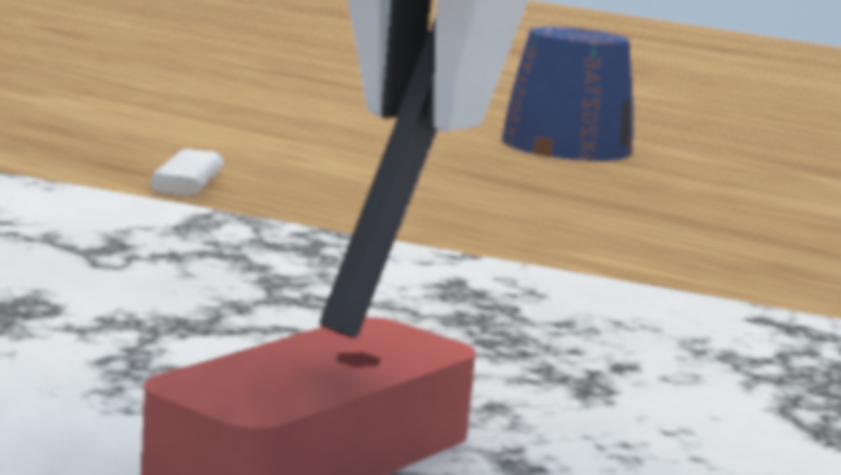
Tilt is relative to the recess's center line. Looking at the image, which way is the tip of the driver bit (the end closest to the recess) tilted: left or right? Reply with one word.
left

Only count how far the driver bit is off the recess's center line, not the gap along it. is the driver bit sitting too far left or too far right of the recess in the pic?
too far left

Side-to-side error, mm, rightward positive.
-3.8 mm

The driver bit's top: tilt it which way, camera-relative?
Toward the camera.

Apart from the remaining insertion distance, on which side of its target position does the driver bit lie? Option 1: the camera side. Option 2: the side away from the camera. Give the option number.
1

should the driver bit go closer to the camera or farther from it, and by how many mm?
farther from the camera, 6.3 mm
